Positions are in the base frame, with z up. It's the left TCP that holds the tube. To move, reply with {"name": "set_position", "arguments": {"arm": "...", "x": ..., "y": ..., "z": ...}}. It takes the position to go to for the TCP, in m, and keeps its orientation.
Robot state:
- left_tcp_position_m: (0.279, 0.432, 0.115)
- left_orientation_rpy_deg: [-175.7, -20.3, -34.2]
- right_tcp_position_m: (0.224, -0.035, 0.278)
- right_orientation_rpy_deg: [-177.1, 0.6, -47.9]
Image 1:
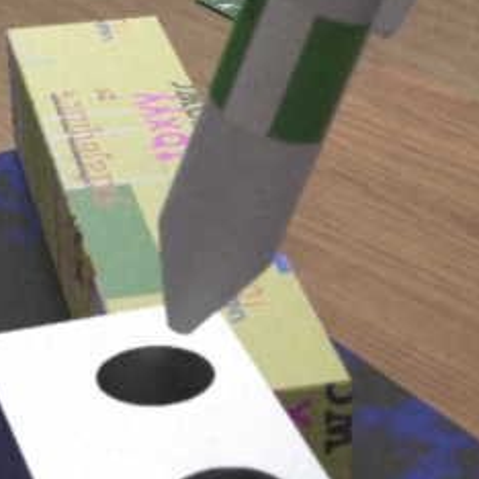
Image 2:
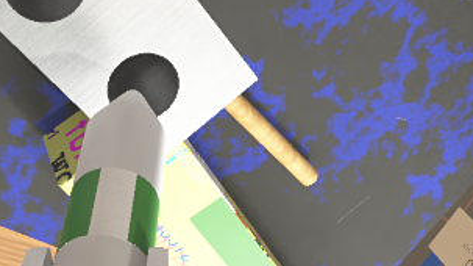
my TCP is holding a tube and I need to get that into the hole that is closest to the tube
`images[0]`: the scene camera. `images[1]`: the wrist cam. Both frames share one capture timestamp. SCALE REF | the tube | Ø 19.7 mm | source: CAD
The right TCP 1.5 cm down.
{"name": "set_position", "arguments": {"arm": "right", "x": 0.224, "y": -0.035, "z": 0.263}}

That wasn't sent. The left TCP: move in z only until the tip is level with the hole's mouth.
{"name": "set_position", "arguments": {"arm": "left", "x": 0.279, "y": 0.432, "z": 0.102}}
